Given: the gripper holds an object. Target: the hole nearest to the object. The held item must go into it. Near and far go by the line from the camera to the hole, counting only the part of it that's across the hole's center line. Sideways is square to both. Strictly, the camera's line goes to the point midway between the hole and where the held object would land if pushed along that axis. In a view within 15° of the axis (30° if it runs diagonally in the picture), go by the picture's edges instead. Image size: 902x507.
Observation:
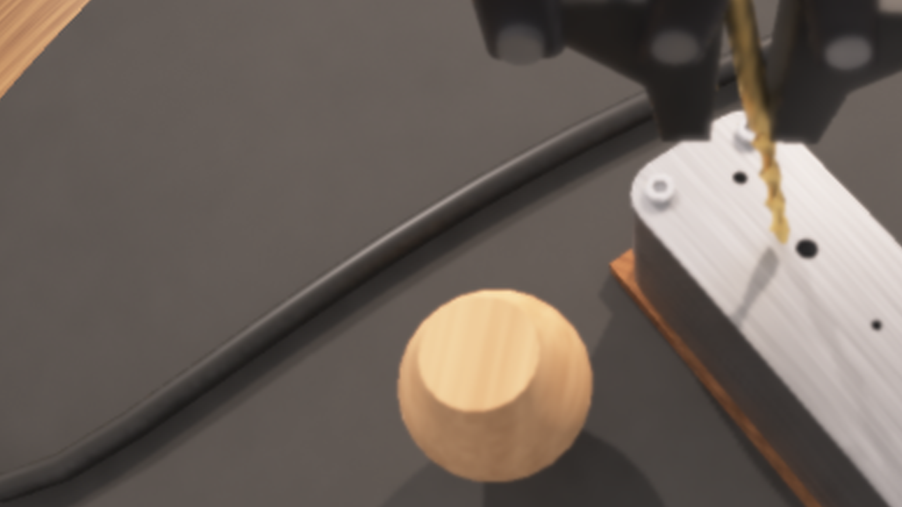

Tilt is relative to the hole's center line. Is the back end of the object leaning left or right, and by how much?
Left, 11°
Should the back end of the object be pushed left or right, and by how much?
Right, 11°
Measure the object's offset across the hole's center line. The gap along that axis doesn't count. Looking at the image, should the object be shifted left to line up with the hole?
No
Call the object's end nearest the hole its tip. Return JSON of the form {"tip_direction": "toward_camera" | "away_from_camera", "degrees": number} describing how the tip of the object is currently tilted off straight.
{"tip_direction": "away_from_camera", "degrees": 6}
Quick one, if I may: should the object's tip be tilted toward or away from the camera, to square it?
Toward
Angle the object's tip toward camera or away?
toward
